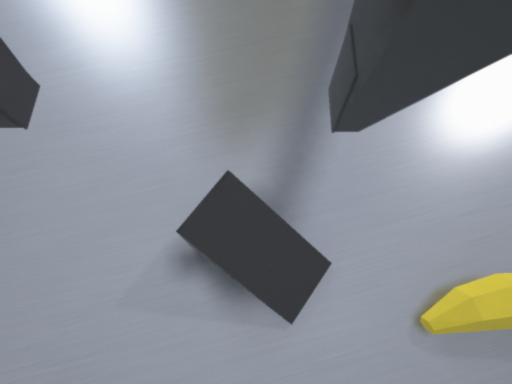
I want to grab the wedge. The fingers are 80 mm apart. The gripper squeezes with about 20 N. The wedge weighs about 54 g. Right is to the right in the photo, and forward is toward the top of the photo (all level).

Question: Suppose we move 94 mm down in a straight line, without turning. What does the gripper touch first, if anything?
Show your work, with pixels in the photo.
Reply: Path of the gripper's tip: (181, 108) to (219, 210)
Height above the table: 116 mm to 22 mm
Nothing is in the way.
Answer: Nothing
